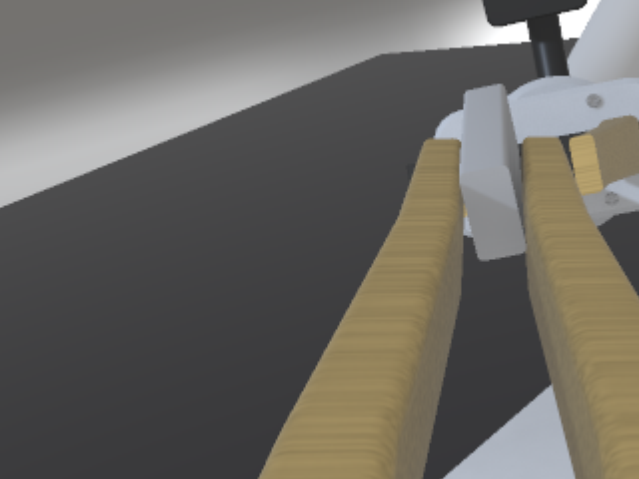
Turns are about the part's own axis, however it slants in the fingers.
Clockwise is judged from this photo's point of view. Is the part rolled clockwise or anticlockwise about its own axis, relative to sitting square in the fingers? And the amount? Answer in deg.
11.2° anticlockwise
